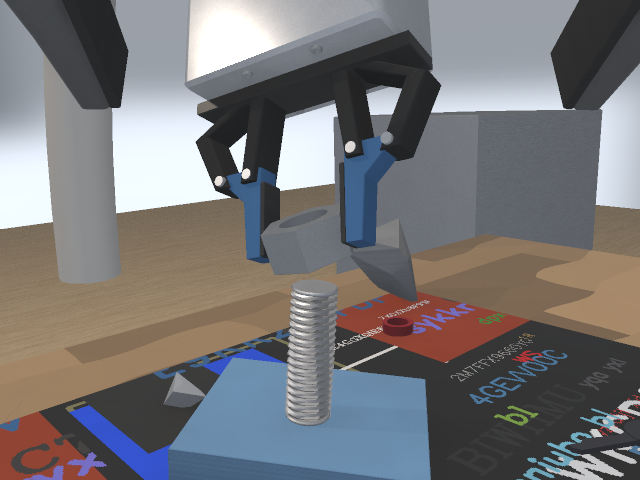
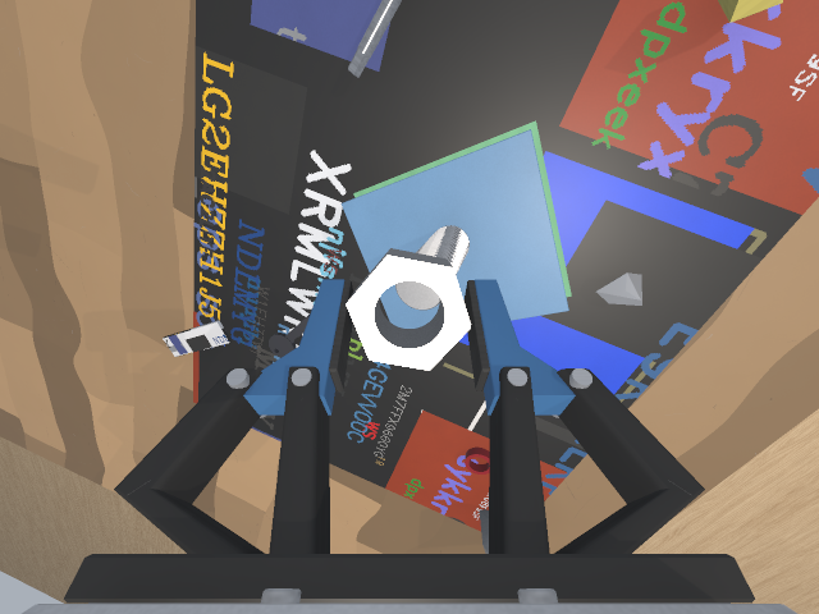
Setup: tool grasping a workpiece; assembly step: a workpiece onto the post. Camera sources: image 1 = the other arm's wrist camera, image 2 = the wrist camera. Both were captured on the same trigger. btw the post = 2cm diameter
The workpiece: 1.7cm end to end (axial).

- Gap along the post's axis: 11.8 mm
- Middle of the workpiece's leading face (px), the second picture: [409, 300]
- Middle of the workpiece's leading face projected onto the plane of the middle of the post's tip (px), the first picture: [314, 286]
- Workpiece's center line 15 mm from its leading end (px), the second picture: [409, 313]
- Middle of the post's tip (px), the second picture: [419, 287]
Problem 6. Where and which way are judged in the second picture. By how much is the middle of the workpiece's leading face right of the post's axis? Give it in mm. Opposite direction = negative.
0.0
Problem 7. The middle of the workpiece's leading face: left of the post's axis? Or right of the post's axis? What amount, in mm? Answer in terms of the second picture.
0.0 mm
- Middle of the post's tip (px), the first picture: [314, 286]
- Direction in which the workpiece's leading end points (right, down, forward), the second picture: [0.00, -0.28, 0.96]
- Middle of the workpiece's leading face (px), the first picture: [316, 258]
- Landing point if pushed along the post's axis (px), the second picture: [419, 287]
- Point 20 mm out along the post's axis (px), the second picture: [401, 311]
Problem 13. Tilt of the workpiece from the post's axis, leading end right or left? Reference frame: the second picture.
Left
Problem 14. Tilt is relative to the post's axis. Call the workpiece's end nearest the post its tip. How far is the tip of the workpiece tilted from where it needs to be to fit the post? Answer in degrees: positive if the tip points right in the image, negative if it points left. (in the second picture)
-17°
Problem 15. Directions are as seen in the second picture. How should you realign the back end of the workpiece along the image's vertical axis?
Tilt it down
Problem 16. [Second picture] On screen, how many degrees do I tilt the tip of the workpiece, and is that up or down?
11°, up
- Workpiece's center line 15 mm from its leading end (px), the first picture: [304, 223]
